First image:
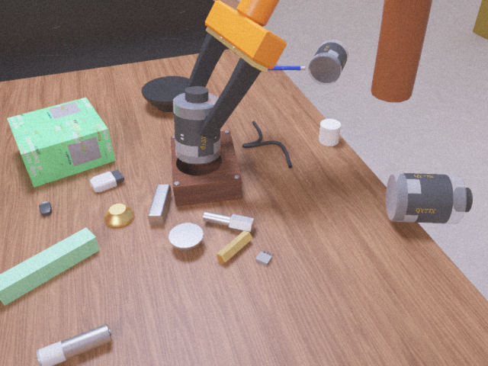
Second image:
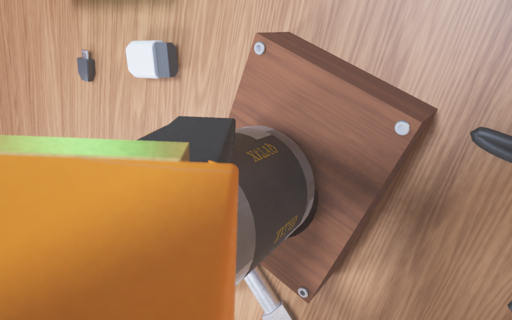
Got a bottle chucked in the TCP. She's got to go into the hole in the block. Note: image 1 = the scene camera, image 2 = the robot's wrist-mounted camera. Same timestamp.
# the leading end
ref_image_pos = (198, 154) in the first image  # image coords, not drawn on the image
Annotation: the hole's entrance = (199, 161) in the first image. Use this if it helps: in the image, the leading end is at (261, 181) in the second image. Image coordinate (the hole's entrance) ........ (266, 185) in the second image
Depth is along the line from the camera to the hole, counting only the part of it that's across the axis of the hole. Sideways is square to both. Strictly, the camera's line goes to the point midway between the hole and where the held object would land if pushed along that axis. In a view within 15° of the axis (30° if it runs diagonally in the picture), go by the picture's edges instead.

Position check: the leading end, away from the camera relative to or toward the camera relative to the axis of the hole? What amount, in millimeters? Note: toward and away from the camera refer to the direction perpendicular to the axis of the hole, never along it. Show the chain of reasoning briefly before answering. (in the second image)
The second image: leading end at (261, 181), hole at (266, 185)
The first image: leading end at (198, 154), hole at (199, 161)
Let g be the gap along the axis, d the offset away from the second image's camera, and s the offset downward in the second image
s ≈ -3.2 mm
In the second image it looks 1.3 mm out along the axis: 0.64 g + 0.77 d + 0.01 s = 1.3
In the first image it looks 9.9 mm out along the axis: 0.81 g - 0.51 d - 0.29 s = 9.9
Solving: g = 8.0 mm, d = -4.9 mm
Answer: toward, 4.9 mm
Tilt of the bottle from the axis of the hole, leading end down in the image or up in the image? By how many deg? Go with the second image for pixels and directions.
0 deg
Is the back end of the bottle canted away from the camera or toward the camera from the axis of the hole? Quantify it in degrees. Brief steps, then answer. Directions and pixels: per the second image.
If it were straight, the bottle would be seen about 40° from end-on
It's seen about 31° from end-on
Its back end leans 40 - 31 = 9° toward the camera, so its leading end points away from the camera
Answer: toward, 9 deg
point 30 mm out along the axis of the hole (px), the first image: (197, 143)
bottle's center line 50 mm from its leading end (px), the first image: (197, 120)
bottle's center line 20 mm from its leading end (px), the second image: (242, 192)
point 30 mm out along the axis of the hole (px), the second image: (232, 205)
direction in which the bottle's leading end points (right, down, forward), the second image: [0.47, -0.20, 0.86]
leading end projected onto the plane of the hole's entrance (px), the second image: (269, 177)
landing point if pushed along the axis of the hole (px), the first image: (198, 159)
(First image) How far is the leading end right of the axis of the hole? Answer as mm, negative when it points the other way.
-0.4
